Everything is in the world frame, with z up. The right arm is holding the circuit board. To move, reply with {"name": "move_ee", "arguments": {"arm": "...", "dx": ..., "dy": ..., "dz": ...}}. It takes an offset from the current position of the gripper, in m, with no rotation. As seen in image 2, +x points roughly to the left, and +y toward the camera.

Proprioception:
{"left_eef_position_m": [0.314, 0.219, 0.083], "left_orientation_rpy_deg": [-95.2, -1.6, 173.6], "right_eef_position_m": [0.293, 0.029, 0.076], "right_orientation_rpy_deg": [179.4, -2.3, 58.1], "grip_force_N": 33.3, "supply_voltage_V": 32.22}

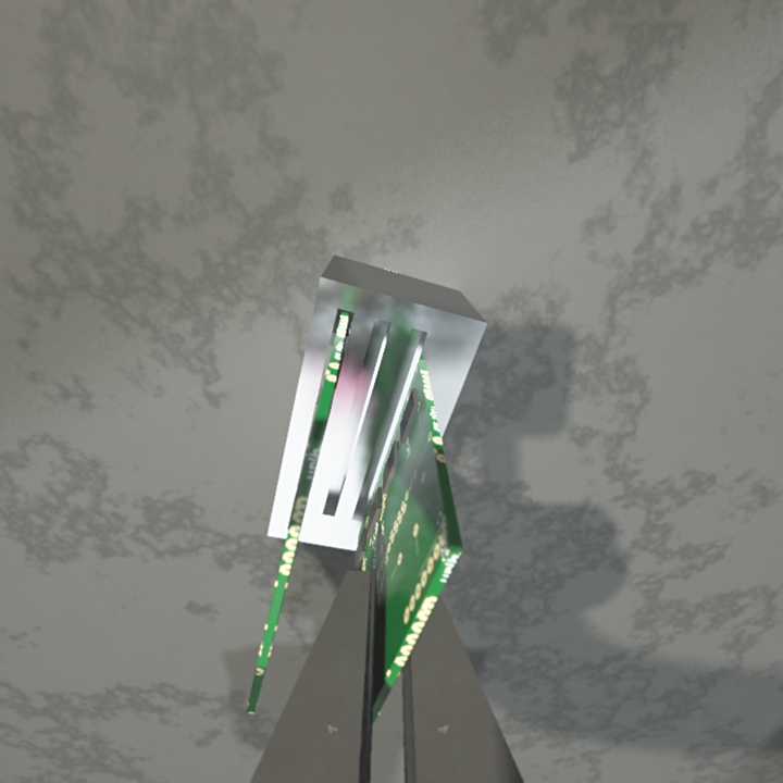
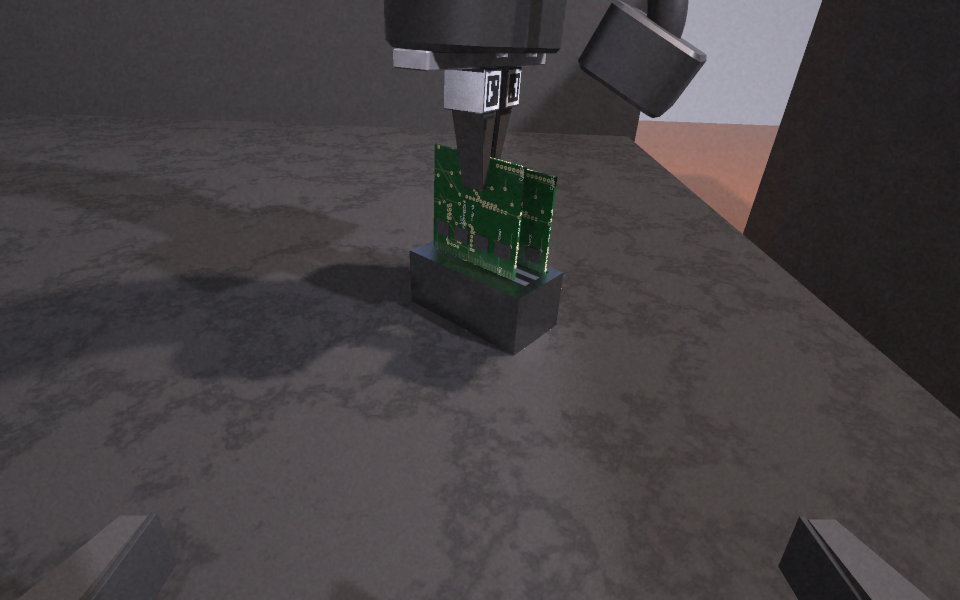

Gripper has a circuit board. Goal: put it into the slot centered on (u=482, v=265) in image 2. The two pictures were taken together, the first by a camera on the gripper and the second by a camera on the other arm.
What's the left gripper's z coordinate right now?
0.083 m

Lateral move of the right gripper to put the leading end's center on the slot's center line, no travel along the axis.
{"name": "move_ee", "arguments": {"arm": "right", "dx": -0.005, "dy": 0.002, "dz": 0.000}}
